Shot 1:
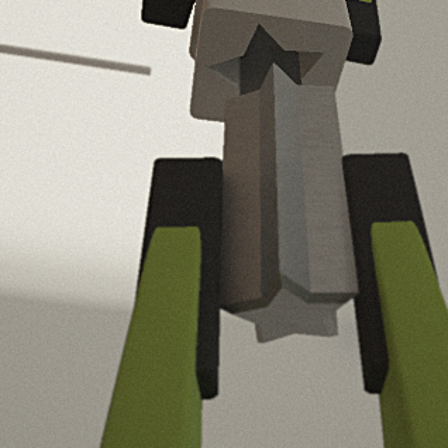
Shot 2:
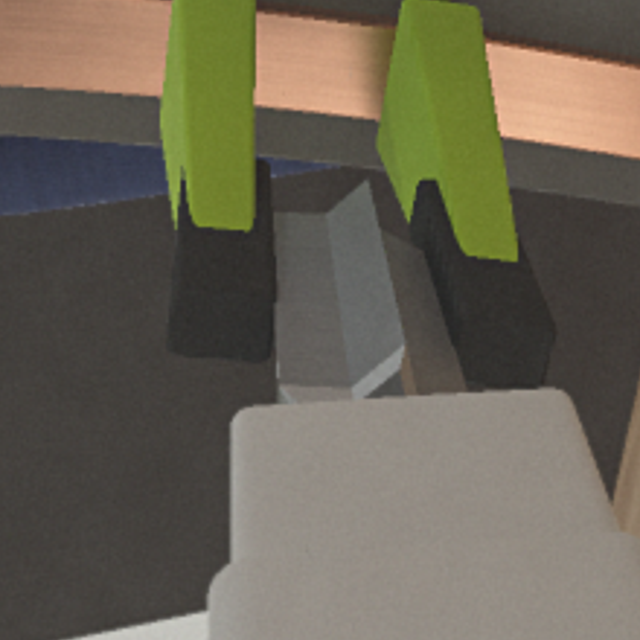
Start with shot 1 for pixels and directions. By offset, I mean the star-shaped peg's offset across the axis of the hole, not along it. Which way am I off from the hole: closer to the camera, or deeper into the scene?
Closer to the camera.

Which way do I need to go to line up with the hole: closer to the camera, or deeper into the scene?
Deeper into the scene.

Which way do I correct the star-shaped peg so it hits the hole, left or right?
left

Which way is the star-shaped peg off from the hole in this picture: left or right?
right

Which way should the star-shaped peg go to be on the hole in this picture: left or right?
left

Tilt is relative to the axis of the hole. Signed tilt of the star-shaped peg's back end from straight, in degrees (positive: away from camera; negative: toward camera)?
+2°

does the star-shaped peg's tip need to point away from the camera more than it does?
yes

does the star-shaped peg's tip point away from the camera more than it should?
no
